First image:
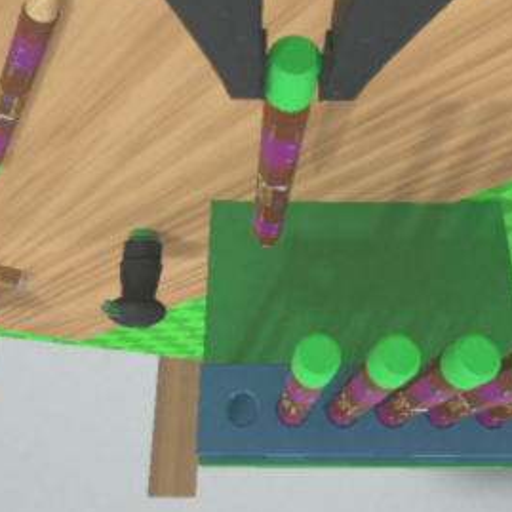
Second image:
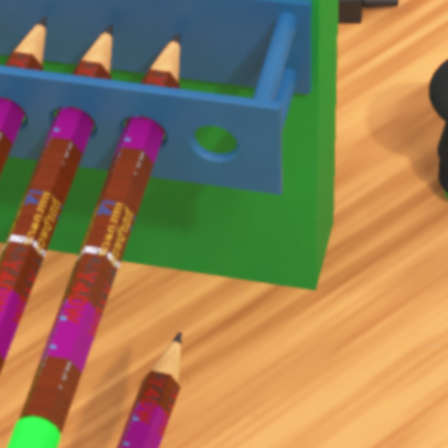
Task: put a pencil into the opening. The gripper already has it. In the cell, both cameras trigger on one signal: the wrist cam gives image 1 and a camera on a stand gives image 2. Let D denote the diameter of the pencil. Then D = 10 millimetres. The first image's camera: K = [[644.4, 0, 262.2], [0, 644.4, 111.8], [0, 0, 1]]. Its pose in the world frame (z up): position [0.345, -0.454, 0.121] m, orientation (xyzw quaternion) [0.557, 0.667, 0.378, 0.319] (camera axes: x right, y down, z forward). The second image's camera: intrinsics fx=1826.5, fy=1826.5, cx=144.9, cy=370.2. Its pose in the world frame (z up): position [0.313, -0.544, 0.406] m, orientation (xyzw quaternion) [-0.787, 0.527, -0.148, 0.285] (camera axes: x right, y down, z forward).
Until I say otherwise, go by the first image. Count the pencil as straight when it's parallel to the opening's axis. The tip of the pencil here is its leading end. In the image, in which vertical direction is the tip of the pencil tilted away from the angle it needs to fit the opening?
Up

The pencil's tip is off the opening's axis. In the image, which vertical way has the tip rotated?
Up

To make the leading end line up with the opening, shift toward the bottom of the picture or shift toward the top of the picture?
Down

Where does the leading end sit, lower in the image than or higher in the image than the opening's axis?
Higher

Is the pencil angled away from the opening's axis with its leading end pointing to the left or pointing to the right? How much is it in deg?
Left, 1 degree

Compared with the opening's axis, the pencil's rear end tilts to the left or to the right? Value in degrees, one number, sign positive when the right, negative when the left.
1
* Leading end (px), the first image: (264, 245)
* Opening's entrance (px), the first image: (242, 408)
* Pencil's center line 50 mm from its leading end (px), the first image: (271, 204)
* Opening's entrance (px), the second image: (214, 143)
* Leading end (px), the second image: (180, 333)
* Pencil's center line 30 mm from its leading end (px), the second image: (147, 420)
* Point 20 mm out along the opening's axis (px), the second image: (194, 205)
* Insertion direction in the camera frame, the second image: [0.25, -0.78, 0.57]
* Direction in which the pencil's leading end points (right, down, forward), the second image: [0.28, -0.72, 0.63]
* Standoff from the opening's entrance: 16.5 mm
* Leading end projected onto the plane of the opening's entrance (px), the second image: (195, 284)
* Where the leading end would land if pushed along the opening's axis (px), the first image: (263, 259)
